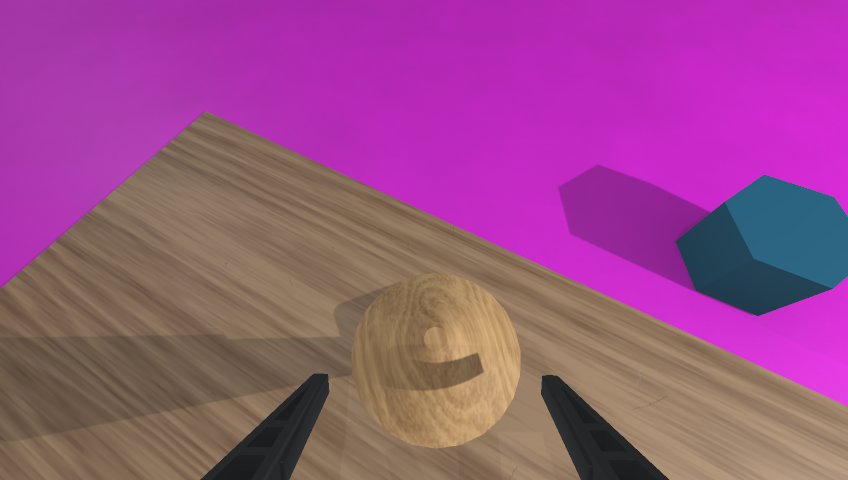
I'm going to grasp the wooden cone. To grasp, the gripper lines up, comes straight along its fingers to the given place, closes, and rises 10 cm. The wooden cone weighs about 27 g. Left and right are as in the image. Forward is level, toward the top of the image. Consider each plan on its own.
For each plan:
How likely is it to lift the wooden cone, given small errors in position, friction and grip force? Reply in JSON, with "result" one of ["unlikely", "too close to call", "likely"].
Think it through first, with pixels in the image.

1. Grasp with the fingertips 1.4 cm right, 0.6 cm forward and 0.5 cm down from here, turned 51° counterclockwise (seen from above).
Open fingertips: [403, 460] and [523, 294]
Their height above the table: 2.3 cm
Way in: clear.
Between the pads: nothing. They close 0.6 cm short of it.
Answer: {"result": "unlikely"}

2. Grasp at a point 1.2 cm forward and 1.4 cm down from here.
Open fingertips: [341, 357] and [528, 359]
Their height above the table: 1.5 cm
Way in: clear.
The fingers overlap it by 0.8 cm from their tips.
They meet a corner or a slope.
That's too steep for friction to hold.
Answer: {"result": "unlikely"}
